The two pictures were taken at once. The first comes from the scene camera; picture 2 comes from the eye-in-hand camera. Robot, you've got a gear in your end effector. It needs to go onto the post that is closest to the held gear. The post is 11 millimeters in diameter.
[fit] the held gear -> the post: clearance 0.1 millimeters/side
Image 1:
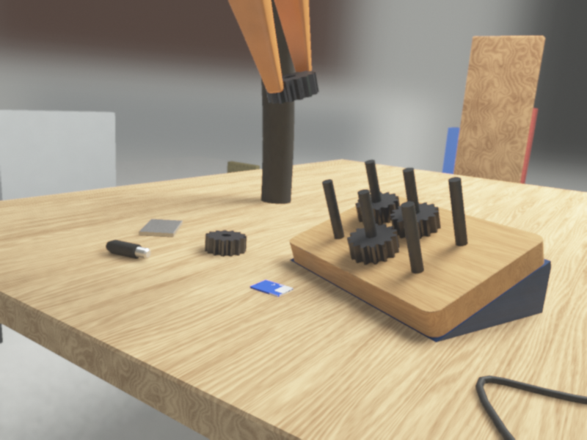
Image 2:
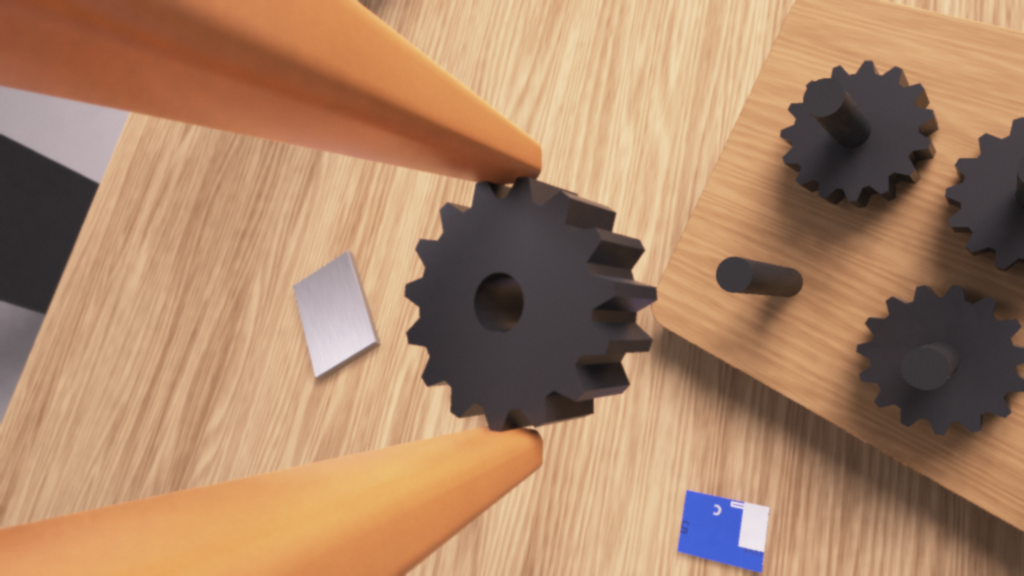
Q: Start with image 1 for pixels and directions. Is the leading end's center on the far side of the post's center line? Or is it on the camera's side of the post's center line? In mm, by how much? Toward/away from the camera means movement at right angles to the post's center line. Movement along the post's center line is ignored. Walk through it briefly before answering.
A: Image 1: leading end at (293, 96), post at (327, 181)
Image 2: leading end at (549, 305), post at (733, 274)
Let g be the gap along the axis, d the offset away from image 1's camera, and s the offset to the right in image 1
s ≈ -13.2 mm
In image 1 it looks 81.5 mm out along the axis: 0.94 g + 0.34 d = 81.5
In image 2 it looks 11.6 mm across the axis (down is positive): -0.76 d - 0.65 s = 11.6
Solving: g = 88.1 mm, d = -4.0 mm
=> Camera's side, 4.0 mm
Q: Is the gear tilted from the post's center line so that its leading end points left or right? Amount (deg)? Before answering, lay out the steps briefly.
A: Leading end at (293, 96)
10 mm back along its center line: (291, 85)
If it were straight, that would be at (291, 85)
The difference has a component of 0.3 px right
At about 1.11 px/mm, that's 0.3 / 1.11 = 0.3 mm
Its rear end leans asin(0.3 / 10) = 2° that way, so its leading end points left
=> Left, 2°
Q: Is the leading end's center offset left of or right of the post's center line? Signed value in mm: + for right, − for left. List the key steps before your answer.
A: Leading end at (293, 96), post at (327, 181)
Gap along the axis ≈ 88.2 mm
Pushed straight on, it lands at (314, 185)
Its miss has a component of 13.5 px left
Scale that way ≈ 1.02 px/mm
Offset = 13.5 / 1.02 = 13.2 mm
=> -13.2
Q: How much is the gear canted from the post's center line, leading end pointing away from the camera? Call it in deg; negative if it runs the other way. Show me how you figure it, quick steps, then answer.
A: If it were straight, the gear would be seen about 80° from end-on
It's seen about 80° from end-on
Its rear end leans 80 - 80 = 0°
=> 0
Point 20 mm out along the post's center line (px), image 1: (323, 162)
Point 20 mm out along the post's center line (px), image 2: (710, 271)
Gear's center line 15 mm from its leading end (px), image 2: (507, 303)
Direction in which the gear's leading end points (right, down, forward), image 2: [0.56, 0.05, 0.83]
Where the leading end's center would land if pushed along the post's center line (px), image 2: (703, 308)
